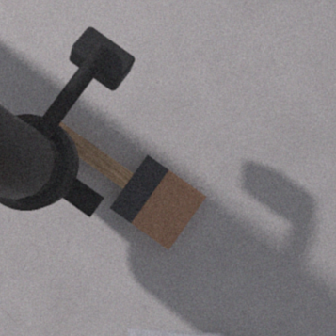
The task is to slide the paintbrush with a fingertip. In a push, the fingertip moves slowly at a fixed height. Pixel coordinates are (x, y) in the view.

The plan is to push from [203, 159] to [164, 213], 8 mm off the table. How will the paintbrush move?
It slides, and turns clockwise by about 25° (seen from above).
